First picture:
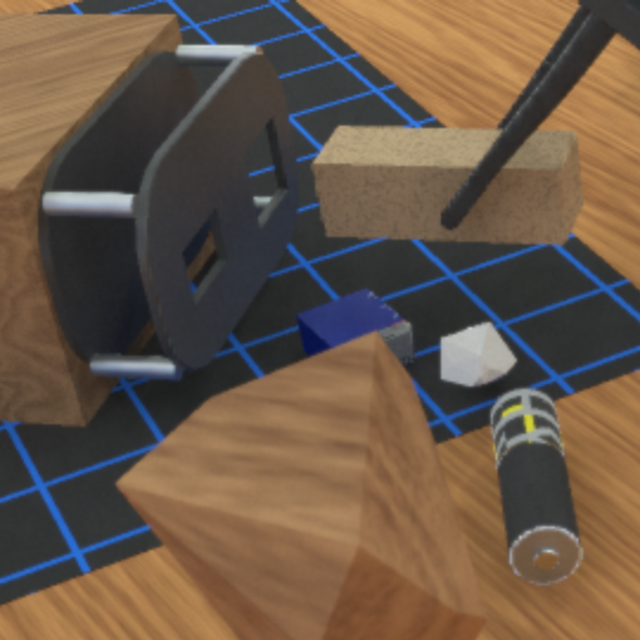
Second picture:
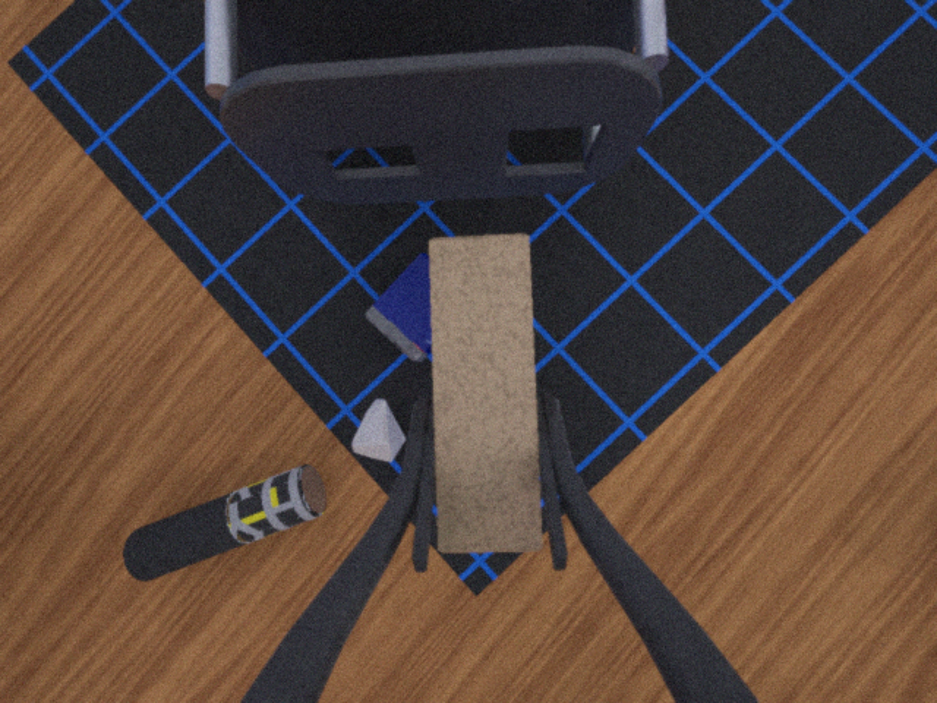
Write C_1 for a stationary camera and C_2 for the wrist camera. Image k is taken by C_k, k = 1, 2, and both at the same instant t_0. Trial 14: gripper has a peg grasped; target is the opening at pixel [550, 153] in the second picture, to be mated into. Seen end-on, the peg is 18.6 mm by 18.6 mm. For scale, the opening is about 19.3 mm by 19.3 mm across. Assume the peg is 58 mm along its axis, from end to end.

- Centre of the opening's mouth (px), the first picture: (267, 172)
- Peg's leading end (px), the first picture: (329, 181)
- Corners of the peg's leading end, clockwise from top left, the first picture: (334, 130), (346, 196), (323, 231), (311, 164)
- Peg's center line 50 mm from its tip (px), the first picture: (538, 187)
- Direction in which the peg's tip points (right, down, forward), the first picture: [-0.97, -0.07, 0.22]
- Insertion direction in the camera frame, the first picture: [-0.97, -0.07, 0.22]
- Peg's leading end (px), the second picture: (479, 248)
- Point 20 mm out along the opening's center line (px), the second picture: (554, 241)
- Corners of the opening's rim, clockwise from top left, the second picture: (509, 132), (605, 126), (584, 171), (505, 175)
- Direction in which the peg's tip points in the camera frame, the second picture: [-0.03, -1.00, 0.06]
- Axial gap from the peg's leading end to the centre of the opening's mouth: 22.9 mm
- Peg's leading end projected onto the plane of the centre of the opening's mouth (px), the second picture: (475, 141)
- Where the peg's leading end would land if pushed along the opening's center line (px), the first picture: (237, 178)

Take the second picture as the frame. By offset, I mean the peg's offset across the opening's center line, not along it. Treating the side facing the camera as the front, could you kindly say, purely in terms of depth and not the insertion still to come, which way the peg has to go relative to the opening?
Toward the back

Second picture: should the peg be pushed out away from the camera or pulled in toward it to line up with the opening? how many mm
pushed out away from the camera, 8.2 mm

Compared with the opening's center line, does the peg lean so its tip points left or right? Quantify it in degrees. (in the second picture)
0.0 deg

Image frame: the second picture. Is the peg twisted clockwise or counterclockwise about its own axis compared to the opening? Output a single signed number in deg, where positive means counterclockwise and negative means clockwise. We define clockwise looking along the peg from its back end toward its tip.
0.0

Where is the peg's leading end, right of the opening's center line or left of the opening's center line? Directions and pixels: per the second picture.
Left

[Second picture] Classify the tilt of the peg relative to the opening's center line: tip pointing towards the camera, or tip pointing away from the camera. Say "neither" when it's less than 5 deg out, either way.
neither

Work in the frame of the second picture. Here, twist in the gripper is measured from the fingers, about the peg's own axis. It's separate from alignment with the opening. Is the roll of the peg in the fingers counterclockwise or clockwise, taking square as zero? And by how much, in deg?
0.0 deg

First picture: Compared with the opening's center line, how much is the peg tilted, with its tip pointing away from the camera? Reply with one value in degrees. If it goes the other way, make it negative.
0.0

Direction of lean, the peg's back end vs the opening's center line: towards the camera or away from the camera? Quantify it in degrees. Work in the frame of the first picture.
0.0 deg
